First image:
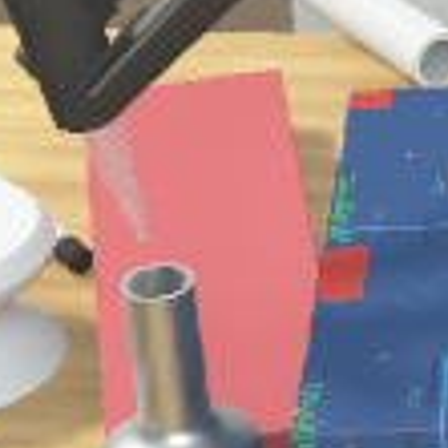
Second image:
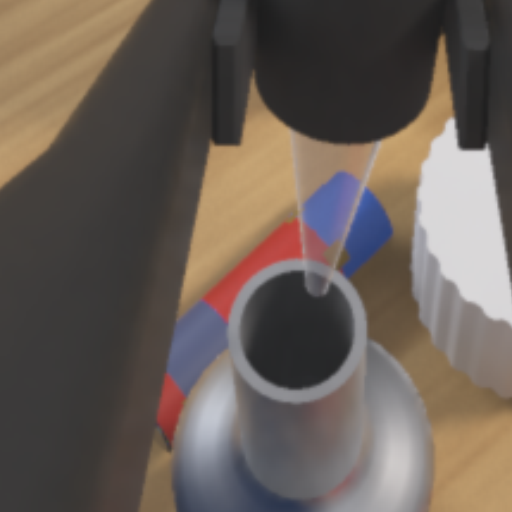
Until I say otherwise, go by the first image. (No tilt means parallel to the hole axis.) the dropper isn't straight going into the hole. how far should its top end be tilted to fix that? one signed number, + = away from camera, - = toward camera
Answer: +2°
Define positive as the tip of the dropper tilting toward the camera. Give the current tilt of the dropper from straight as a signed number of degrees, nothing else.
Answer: -2
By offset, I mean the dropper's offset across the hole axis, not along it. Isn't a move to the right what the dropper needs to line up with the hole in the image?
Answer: Yes
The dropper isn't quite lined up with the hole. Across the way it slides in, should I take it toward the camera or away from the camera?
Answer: toward
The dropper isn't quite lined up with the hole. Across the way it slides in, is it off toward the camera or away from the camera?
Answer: away
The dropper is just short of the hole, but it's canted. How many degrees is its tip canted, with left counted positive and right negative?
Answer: -12°
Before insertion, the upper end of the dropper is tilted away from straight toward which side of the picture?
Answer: Left
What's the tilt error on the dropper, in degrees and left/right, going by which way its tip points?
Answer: 12° right
